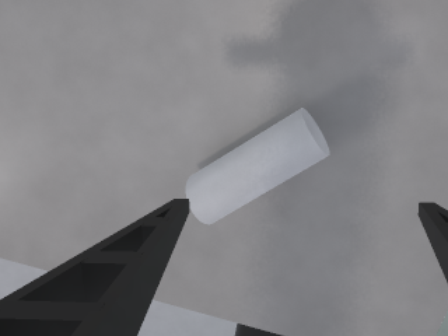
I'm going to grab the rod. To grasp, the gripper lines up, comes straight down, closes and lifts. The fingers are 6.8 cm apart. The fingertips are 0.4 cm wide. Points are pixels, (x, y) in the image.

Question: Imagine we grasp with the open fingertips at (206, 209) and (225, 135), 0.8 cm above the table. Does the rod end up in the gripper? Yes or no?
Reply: No
